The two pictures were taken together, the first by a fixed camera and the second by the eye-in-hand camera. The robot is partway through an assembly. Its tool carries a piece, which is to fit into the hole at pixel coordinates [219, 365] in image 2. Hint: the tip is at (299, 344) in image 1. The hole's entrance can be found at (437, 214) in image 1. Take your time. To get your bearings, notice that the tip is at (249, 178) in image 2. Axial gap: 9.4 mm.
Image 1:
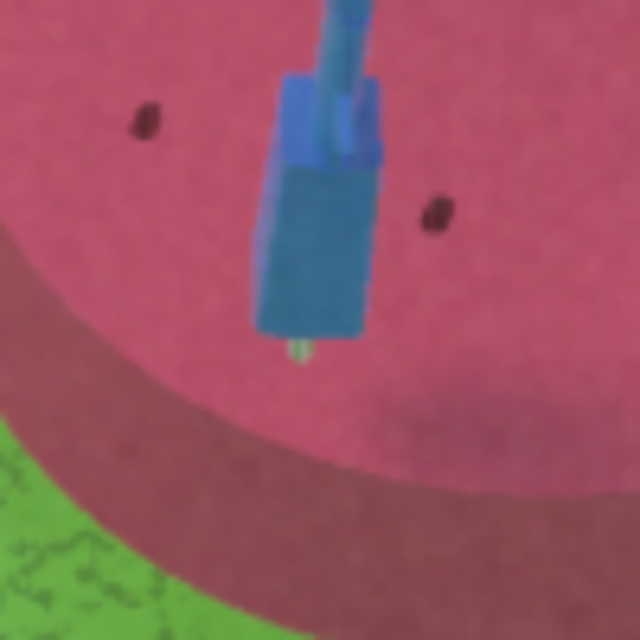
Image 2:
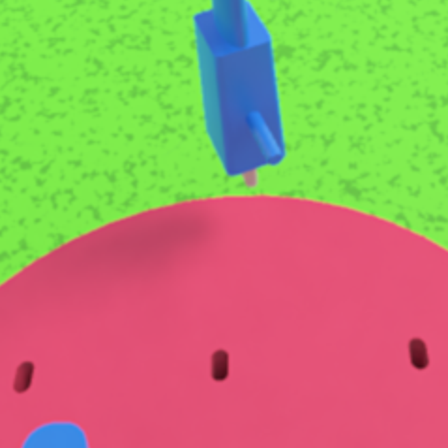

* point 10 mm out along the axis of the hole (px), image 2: (212, 326)
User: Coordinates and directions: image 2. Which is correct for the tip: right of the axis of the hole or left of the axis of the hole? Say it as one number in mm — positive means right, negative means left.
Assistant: 8.6
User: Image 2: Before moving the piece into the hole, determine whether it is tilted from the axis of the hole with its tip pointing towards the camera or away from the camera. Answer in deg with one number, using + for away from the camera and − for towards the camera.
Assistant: 0
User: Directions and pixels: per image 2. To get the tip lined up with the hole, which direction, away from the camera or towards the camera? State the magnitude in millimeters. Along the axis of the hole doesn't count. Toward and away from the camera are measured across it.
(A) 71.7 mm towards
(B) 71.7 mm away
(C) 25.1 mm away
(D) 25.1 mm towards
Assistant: D
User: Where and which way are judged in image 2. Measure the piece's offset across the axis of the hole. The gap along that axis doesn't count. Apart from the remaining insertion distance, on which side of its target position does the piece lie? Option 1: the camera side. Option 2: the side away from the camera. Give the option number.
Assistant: 2
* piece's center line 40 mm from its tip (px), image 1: (341, 58)
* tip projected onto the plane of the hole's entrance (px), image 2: (253, 215)
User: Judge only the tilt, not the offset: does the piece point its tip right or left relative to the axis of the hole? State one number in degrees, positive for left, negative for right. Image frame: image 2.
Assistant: 0
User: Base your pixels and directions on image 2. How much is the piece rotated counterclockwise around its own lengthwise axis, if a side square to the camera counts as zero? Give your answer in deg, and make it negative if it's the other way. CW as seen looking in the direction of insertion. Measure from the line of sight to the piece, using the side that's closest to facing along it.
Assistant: 16
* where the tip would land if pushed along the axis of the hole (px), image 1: (290, 406)
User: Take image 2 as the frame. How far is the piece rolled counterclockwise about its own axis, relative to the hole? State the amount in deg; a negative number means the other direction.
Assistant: 20
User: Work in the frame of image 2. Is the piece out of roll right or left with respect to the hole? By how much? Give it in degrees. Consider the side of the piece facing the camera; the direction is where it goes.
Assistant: right, 20 deg
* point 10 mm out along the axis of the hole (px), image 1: (449, 147)
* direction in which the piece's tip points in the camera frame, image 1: [0.00, 0.58, 0.81]
